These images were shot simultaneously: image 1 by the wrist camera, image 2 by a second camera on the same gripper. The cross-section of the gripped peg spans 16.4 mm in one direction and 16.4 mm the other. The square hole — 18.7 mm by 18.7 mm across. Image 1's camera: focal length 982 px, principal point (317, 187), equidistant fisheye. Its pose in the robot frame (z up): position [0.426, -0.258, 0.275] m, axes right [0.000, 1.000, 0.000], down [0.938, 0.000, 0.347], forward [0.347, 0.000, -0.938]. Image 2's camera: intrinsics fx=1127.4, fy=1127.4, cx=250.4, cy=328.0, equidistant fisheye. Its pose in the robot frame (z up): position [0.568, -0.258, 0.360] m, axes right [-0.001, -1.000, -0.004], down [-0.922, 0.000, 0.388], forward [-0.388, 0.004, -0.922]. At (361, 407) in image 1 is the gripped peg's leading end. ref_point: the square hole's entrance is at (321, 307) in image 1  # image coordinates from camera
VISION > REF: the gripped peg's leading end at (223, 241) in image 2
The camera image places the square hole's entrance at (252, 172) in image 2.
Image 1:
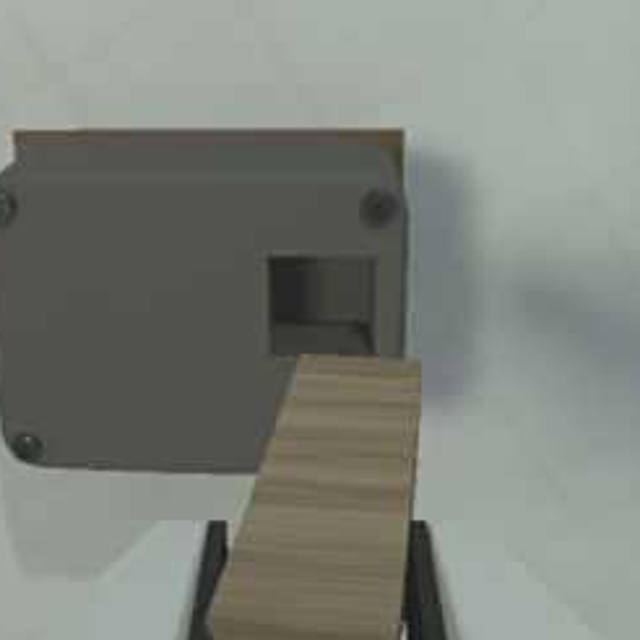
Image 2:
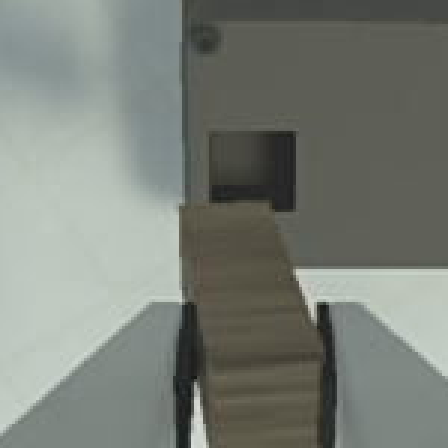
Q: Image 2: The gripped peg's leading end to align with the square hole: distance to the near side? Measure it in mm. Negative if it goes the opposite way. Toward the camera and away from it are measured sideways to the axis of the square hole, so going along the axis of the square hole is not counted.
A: -0.1
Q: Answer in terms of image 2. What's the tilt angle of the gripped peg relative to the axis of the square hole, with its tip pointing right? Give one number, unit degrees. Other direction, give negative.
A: -7
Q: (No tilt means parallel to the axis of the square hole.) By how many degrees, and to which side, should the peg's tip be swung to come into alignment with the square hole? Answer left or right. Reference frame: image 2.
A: 7 degrees, right
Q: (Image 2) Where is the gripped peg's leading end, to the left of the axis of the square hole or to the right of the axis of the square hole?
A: Left
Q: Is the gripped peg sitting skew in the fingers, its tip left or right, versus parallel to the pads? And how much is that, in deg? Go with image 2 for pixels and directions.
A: 8° left
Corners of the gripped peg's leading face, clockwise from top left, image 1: (309, 357), (415, 363), (411, 454), (309, 448)
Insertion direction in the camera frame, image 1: [0.00, -0.25, 0.97]
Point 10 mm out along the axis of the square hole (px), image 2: (252, 189)
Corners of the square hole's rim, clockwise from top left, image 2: (208, 131), (296, 131), (294, 212), (209, 212)
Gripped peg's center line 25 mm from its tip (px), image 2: (238, 302)
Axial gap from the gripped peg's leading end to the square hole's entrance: 37.5 mm
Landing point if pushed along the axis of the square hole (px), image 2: (227, 171)
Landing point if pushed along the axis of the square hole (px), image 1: (352, 308)
